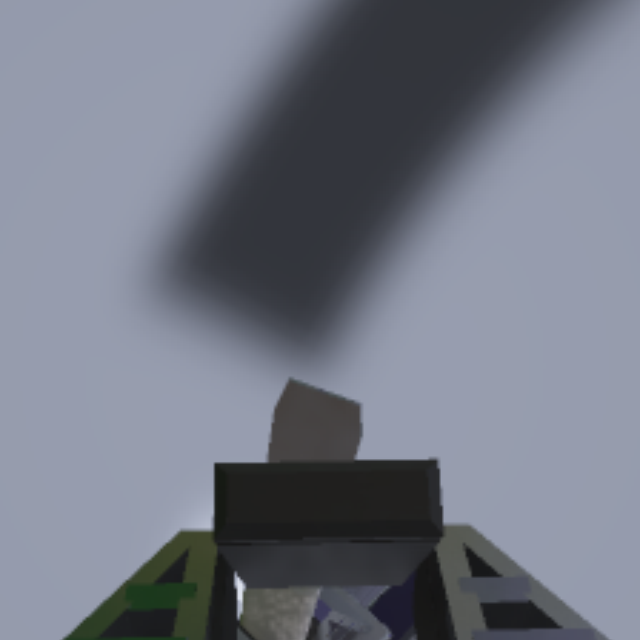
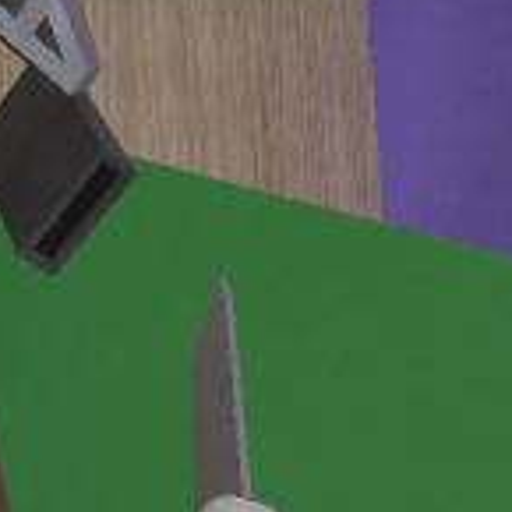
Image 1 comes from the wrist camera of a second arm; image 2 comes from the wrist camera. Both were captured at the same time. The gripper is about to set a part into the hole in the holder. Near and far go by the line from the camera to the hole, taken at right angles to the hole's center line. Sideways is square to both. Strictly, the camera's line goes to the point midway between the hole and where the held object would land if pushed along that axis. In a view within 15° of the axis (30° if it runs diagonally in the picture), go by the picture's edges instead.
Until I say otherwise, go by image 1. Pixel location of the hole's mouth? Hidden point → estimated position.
(323, 560)
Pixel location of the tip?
(324, 391)
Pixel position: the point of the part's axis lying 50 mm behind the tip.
(292, 541)
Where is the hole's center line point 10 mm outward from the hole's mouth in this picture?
(322, 569)
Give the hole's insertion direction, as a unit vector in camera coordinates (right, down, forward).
[0.00, -0.36, -0.93]
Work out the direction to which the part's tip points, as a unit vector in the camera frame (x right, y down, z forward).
[0.12, -0.63, -0.77]
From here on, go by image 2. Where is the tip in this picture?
(209, 308)
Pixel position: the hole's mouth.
(77, 214)
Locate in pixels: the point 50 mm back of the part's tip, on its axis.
(220, 494)
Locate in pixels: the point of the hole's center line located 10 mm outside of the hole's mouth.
(94, 248)
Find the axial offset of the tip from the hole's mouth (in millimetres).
4.9 mm
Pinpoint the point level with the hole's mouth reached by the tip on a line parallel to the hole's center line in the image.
(199, 292)
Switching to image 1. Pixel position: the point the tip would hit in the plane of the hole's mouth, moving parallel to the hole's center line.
(325, 380)
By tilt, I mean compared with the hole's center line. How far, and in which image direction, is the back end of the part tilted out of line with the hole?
7° to the left
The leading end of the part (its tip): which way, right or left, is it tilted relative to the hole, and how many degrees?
Right, 7°
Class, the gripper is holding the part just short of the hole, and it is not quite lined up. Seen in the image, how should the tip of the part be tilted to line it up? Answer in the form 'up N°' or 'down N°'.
down 18°
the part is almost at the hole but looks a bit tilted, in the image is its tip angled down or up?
its tip is angled up.
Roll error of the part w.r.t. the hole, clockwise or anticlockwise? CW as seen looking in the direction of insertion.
Anticlockwise
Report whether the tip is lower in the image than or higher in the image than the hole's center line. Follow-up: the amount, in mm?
Higher, 26.0 mm
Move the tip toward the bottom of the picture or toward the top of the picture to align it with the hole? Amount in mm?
Down, 26.0 mm
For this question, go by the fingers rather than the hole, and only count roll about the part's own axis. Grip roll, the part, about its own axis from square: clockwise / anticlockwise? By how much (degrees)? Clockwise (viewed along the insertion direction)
Clockwise, 23°
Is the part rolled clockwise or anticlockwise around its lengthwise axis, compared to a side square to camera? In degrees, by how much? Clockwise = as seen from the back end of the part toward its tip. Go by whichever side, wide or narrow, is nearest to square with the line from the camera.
Anticlockwise, 10°
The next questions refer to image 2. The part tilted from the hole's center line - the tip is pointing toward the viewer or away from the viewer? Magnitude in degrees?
Away, 14°
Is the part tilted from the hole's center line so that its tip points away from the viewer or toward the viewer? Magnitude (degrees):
Away, 14°
